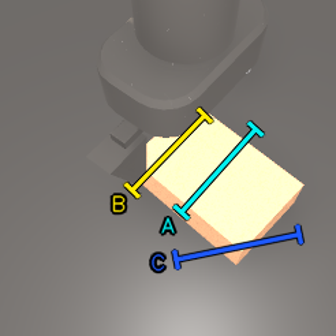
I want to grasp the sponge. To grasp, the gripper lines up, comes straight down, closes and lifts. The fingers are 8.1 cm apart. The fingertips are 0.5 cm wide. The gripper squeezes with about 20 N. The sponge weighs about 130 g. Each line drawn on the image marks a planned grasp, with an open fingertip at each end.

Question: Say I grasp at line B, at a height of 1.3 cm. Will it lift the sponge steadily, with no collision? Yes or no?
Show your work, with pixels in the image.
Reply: Open fingertips: [132, 190] and [204, 115]
Way in: clear.
The fingers overlap it by 1.4 cm from their tips.
Width at the pads: 6.3 cm
Once gripped, the pads press on it head-on.
Weight: about 130 g
Center of mass: [214, 181], 4.0 cm horizontally from the middle of where it's gripped
The pads can hold that.
Answer: Yes
